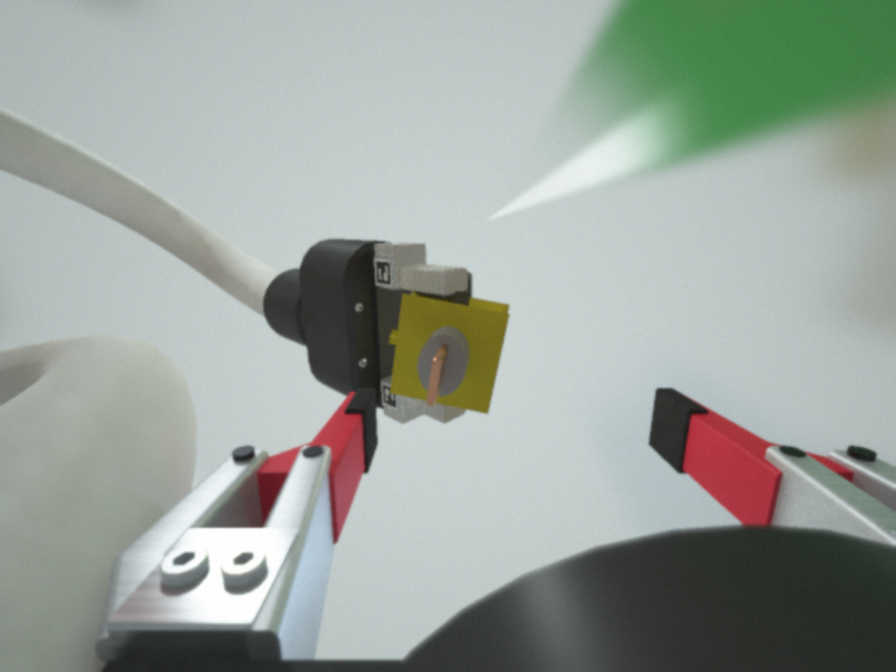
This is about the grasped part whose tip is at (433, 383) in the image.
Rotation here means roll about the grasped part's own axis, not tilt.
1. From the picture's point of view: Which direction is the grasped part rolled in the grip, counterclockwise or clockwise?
Clockwise
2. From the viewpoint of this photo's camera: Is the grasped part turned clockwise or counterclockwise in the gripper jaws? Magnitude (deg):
Clockwise, 9 degrees
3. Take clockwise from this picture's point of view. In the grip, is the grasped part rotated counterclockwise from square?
No
